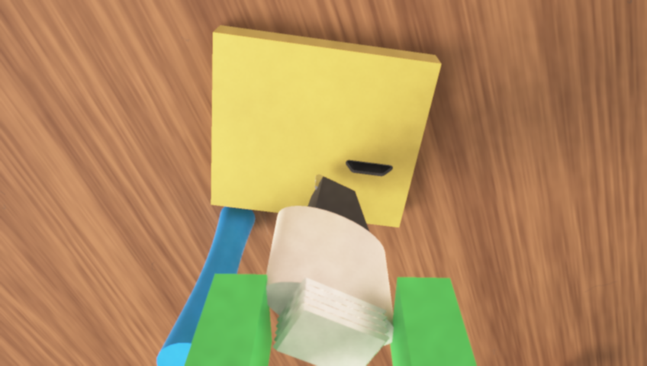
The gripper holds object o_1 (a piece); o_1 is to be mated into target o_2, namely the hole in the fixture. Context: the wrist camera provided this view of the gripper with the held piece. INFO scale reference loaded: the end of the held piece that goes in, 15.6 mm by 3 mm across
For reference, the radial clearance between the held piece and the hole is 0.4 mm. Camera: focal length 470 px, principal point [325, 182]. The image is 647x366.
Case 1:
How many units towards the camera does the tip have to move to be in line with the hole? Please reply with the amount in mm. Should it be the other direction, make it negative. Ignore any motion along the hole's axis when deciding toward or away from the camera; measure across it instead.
2.9
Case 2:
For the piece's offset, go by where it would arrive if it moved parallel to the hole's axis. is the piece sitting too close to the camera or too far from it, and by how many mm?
too far from the camera, 2.9 mm
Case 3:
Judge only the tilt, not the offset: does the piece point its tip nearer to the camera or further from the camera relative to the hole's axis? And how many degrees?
0.0°
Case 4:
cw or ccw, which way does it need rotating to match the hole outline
ccw
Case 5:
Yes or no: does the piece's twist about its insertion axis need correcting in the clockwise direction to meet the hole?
No
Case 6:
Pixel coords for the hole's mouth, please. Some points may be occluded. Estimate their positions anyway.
[368, 168]
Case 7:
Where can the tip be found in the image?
[333, 183]
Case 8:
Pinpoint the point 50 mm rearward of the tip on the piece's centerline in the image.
[331, 274]
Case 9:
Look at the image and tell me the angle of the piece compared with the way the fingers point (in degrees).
0.0°
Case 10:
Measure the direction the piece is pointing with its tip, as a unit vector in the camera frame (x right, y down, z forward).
[0.02, -0.50, 0.86]
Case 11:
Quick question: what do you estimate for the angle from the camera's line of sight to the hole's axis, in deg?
28.7°
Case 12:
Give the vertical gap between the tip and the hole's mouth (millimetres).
5.0 mm
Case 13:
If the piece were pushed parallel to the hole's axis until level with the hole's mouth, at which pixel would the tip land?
[333, 177]
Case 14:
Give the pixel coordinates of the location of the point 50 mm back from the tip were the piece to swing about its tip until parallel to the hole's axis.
[331, 274]
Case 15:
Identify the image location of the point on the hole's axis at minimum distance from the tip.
[369, 175]
